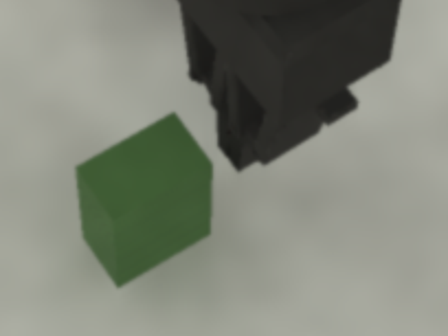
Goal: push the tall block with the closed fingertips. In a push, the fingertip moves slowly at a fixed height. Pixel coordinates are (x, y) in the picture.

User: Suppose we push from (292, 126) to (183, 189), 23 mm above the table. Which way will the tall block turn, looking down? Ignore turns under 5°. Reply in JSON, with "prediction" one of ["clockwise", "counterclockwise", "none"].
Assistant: {"prediction": "none"}
